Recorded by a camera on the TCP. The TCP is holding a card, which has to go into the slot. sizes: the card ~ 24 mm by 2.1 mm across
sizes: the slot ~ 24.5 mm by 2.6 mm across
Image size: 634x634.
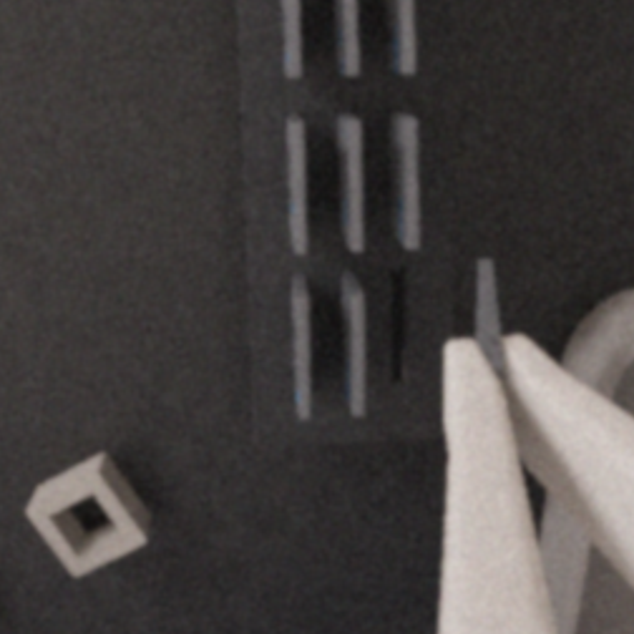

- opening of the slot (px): [398, 326]
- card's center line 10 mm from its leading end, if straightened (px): [495, 330]
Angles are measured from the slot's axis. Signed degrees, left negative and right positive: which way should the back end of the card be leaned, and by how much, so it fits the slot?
+8°
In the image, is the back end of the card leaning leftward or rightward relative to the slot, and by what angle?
Leftward, 8°
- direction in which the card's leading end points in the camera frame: [0.17, -0.41, 0.90]
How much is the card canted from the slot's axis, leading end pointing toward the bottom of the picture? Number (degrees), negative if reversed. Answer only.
-19
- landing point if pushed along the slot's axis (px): [455, 283]
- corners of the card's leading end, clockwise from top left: [479, 258], [491, 258], [484, 367], [473, 368]
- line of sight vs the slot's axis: 18°
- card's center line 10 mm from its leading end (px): [485, 347]
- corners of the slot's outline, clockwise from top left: [392, 269], [404, 268], [404, 381], [392, 382]
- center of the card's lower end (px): [482, 315]
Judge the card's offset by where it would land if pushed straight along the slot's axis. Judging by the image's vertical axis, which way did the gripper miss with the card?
Up
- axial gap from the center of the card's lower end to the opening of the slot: 2.5 cm
